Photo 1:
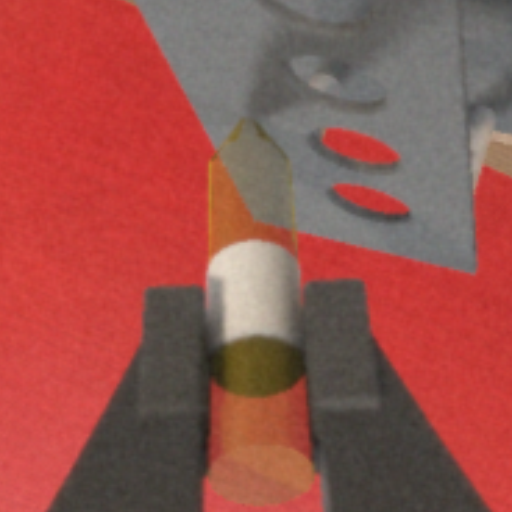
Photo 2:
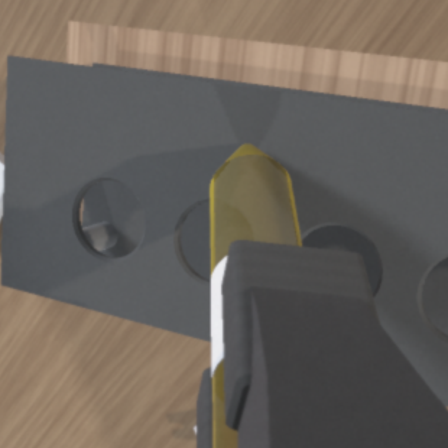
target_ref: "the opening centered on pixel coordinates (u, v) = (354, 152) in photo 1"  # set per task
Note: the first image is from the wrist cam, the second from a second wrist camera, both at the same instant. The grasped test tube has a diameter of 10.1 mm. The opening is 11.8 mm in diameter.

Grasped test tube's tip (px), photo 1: (247, 124)
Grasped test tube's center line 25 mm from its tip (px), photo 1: (253, 264)
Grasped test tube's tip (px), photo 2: (247, 151)
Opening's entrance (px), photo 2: (214, 243)
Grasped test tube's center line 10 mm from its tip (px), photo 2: (251, 194)
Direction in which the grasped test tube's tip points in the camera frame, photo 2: [0.00, -0.66, 0.75]
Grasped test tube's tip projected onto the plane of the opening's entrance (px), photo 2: (249, 151)
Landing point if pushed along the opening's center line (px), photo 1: (250, 118)
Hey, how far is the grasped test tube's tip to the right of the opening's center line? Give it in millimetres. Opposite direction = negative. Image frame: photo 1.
-13.8
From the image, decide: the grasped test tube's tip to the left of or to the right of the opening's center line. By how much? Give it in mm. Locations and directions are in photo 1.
13.8 mm left
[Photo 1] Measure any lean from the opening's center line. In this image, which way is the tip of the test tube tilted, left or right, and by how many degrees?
Left, 15 degrees
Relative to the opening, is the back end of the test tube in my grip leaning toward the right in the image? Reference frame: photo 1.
Yes
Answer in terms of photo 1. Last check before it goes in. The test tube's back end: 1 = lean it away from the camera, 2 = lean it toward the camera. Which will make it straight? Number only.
1
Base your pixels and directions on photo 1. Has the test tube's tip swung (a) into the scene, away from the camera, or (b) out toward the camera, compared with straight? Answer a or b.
a
